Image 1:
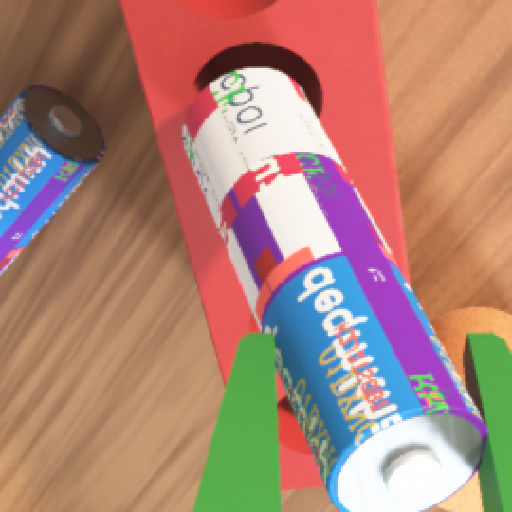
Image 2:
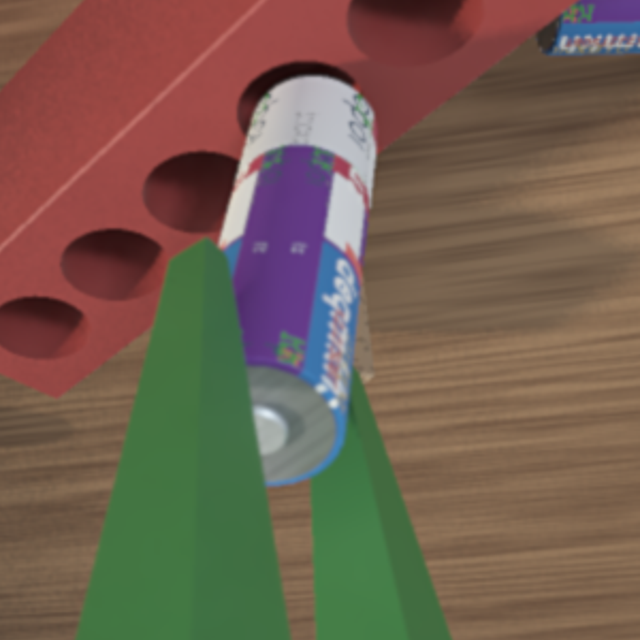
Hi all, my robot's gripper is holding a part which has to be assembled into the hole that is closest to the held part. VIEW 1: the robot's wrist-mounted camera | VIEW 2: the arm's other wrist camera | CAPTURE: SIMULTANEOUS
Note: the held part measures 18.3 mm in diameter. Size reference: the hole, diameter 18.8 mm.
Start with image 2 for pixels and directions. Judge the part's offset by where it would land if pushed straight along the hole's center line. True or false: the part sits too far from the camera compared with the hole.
True
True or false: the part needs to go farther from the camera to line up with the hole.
False
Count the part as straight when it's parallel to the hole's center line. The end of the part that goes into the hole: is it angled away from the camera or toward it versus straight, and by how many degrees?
Away from the camera, 15°
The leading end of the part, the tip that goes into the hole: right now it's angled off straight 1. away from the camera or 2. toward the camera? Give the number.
1
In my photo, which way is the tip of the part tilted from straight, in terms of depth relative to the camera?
Away from the camera
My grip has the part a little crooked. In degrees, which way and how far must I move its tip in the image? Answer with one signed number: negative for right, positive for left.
8°
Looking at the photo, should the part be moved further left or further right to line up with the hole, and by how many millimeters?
Further left, 1.7 mm
